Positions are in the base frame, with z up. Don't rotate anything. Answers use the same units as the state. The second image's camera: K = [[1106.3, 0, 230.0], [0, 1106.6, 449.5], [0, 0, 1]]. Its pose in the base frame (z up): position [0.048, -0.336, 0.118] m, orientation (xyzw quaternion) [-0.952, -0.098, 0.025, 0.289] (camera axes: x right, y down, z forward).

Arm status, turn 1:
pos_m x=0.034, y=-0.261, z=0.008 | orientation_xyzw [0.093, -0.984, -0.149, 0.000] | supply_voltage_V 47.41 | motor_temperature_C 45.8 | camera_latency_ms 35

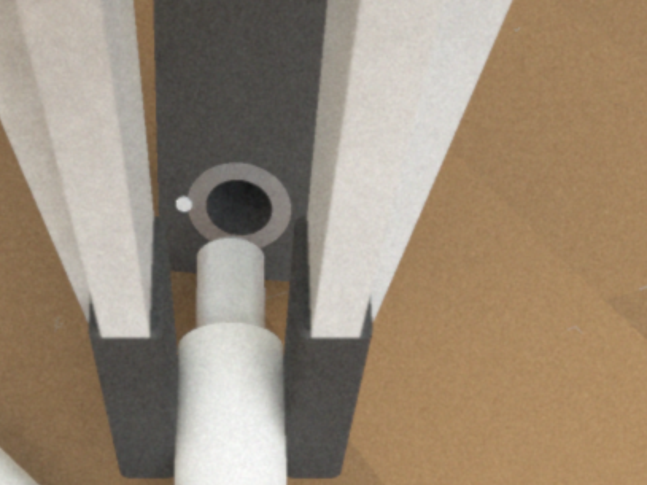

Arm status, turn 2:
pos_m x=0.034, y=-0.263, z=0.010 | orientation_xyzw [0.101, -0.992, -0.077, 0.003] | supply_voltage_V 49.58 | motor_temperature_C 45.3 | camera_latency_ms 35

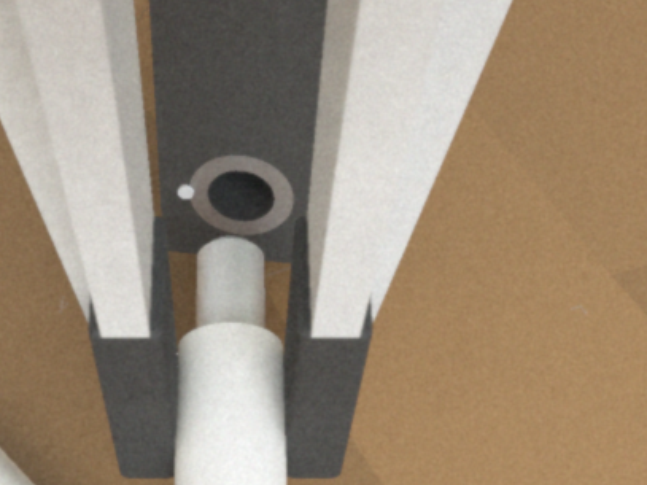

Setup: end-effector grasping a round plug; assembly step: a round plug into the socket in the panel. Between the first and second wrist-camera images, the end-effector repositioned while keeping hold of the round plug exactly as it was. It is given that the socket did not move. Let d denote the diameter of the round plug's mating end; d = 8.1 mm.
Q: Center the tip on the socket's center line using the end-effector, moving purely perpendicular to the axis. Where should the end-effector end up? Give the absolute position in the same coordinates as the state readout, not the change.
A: x=0.034, y=-0.263, z=0.008
